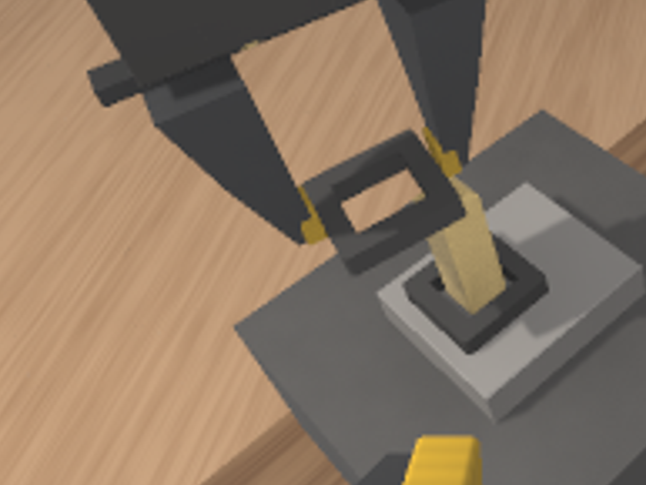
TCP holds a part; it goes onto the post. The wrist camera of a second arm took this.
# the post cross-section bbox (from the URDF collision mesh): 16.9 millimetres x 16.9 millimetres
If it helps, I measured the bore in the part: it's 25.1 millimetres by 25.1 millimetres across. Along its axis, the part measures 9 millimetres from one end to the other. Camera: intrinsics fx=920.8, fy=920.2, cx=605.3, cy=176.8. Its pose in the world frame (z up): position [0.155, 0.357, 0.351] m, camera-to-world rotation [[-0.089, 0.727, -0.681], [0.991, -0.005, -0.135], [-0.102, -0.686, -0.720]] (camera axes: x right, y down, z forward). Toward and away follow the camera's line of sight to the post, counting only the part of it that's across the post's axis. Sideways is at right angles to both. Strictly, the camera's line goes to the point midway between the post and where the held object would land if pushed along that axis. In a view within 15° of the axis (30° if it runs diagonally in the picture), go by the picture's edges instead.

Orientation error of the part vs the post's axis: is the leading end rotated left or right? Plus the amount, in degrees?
Right, 2 deg

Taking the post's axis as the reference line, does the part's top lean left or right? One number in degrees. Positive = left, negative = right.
2

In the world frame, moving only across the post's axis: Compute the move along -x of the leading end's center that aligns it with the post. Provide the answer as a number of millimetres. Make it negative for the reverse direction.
15.9

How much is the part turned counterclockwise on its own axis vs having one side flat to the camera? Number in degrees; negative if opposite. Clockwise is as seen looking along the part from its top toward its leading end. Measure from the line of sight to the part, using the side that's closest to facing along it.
4

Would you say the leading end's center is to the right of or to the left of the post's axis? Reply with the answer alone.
Left

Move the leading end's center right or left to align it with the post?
Right

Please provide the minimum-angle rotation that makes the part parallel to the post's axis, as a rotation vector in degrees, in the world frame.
[-2, -1, 0]

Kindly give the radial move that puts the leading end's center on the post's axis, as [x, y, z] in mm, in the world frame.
[-15.9, 13.5, 0.0]

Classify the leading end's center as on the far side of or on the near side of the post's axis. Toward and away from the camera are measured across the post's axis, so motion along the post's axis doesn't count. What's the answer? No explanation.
Near side

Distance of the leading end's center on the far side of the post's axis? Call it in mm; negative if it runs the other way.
-7.8

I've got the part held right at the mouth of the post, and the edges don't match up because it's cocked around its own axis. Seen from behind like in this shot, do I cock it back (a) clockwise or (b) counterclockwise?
b
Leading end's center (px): (387, 208)
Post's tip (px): (443, 193)
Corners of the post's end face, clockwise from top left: (418, 194), (447, 174), (469, 191), (440, 212)
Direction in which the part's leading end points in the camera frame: [0.14, 0.67, 0.73]
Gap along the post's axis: 10.0 mm
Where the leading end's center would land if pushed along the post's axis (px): (395, 227)
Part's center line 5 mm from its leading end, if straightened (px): (383, 198)
